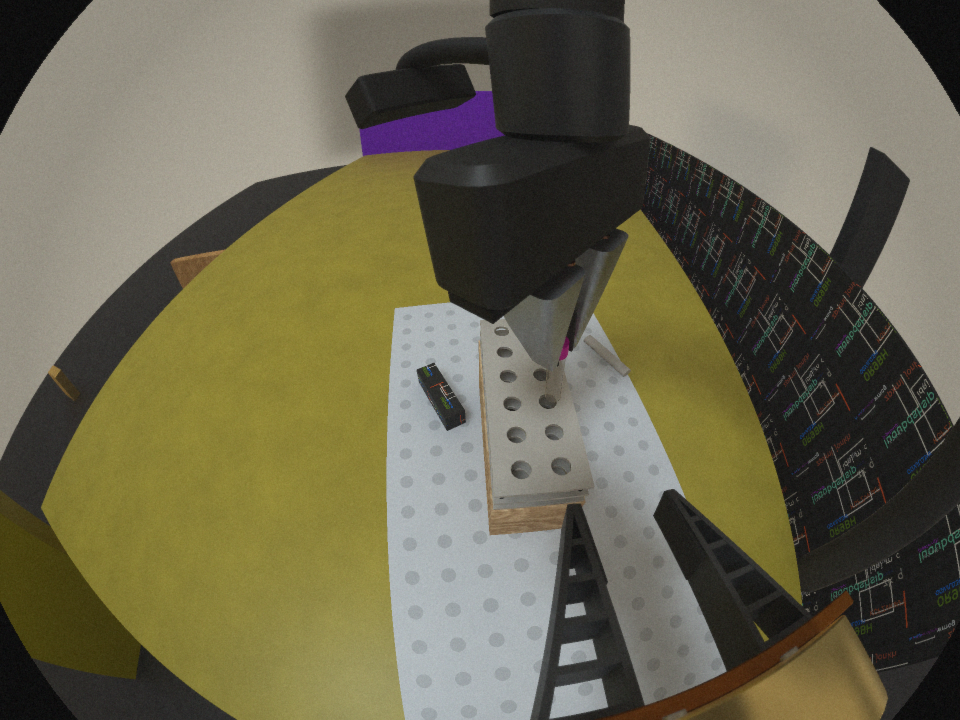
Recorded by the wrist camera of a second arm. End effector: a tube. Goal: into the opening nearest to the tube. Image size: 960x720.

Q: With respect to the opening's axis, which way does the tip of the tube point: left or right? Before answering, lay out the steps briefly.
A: Tip at (552, 396)
30 mm back along its center line: (555, 370)
If it were straight, that would be at (560, 369)
The difference has a component of 4.2 px left
At about 1.48 px/mm, that's 4.2 / 1.48 = 2.8 mm
Its rear end leans asin(2.8 / 30) = 5° that way, so its tip points right
Final answer: right
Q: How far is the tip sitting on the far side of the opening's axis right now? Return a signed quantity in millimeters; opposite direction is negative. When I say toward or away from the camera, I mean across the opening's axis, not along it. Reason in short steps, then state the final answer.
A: Tip at (552, 396), opening at (547, 401)
Gap along the axis ≈ 8.3 mm
Pushed straight in, it lands at (551, 403)
Its miss has a component of 1.1 px towards the camera
Scale that way ≈ 1.04 px/mm
Offset = 1.1 / 1.04 = 1.1 mm
Final answer: -1.1
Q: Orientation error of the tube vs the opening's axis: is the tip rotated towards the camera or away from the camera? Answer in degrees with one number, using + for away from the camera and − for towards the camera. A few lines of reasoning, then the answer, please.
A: If it were straight, the tube would be seen about 39° from end-on
It's seen about 36° from end-on
Its rear end leans 39 - 36 = 3° towards the camera, so its tip points away from the camera
Final answer: 3
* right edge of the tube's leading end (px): (559, 397)
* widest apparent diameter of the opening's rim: 18 px
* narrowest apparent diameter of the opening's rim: 14 px
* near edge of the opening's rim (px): (545, 408)
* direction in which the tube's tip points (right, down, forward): [0.10, 0.66, 0.75]
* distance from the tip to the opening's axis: 3.0 mm
